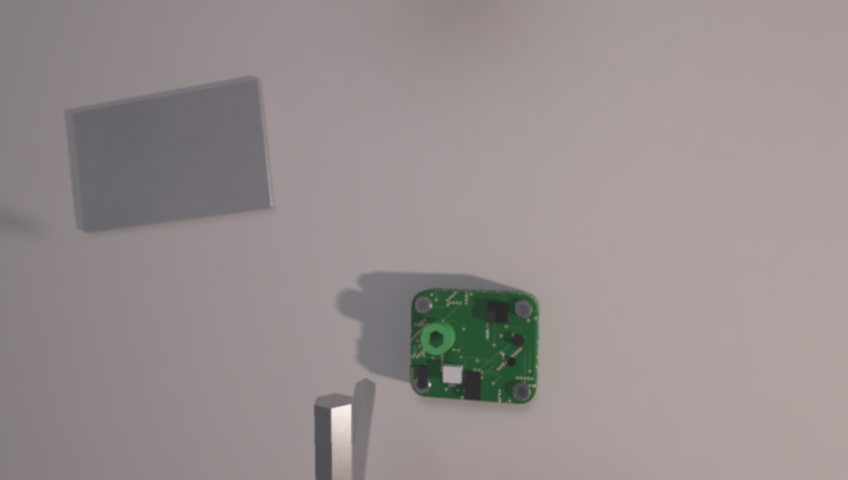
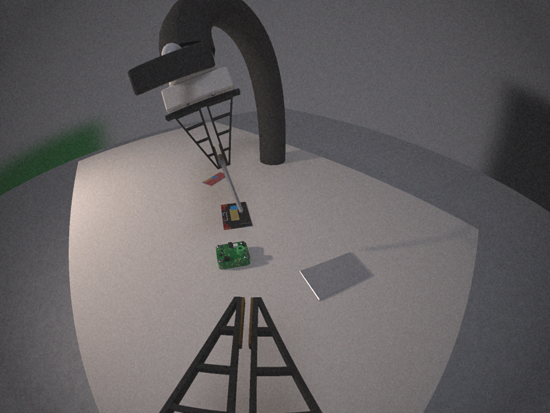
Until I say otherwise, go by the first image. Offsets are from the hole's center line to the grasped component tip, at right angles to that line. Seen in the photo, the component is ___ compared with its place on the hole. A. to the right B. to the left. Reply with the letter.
B

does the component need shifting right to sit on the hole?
yes

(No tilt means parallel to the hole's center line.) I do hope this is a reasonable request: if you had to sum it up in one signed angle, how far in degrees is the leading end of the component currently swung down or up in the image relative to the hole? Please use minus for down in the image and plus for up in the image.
+7°

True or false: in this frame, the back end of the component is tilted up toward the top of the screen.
False

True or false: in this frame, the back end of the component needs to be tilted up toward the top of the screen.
True

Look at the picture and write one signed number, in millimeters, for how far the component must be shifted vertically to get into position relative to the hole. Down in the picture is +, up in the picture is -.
-3.7 mm

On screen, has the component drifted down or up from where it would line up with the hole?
Down

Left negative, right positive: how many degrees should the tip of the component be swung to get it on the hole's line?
15°
